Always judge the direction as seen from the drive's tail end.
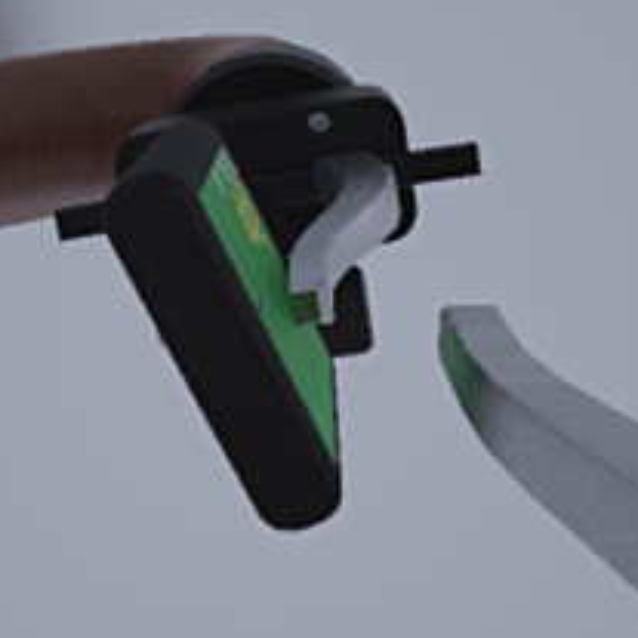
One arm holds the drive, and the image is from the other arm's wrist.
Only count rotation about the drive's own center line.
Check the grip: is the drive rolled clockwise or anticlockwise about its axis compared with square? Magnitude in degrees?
16.3° clockwise

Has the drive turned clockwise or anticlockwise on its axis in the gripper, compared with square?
Clockwise
